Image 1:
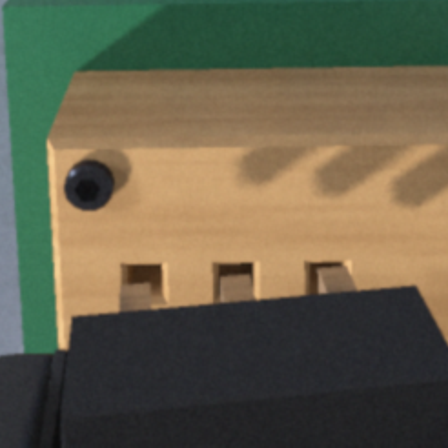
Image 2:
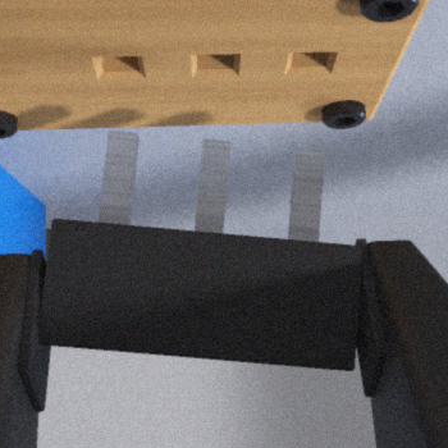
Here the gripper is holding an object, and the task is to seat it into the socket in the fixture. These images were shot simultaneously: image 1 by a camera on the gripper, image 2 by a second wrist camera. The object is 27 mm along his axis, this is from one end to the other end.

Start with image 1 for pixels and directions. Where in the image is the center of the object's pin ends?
[235, 290]
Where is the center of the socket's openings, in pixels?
[236, 282]
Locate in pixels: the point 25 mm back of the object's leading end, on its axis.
[265, 444]
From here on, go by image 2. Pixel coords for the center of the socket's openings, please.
[215, 65]
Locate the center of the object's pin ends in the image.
[217, 143]
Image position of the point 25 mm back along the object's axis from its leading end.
[199, 338]
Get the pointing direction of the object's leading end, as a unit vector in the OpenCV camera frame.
[0.08, -0.98, 0.15]
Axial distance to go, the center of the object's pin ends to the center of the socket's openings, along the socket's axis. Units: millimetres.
8.4 mm
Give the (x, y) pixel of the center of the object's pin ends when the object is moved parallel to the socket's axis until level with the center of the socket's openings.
[214, 84]
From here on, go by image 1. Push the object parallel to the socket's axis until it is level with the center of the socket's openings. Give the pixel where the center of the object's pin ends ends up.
[236, 245]
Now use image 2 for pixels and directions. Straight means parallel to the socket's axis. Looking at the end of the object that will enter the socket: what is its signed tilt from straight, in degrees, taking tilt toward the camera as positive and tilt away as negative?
6°
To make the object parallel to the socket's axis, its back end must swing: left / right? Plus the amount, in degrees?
right, 7 degrees
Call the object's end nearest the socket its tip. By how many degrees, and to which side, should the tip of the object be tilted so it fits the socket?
7° to the left
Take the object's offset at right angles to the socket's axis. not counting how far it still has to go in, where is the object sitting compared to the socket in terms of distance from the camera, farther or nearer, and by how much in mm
farther, 5.2 mm
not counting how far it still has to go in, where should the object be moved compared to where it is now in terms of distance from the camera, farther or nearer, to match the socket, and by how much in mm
nearer, 5.2 mm
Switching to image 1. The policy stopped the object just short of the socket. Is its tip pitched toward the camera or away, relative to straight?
Its tip is pitched away from the camera.
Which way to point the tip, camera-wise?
Toward the camera.
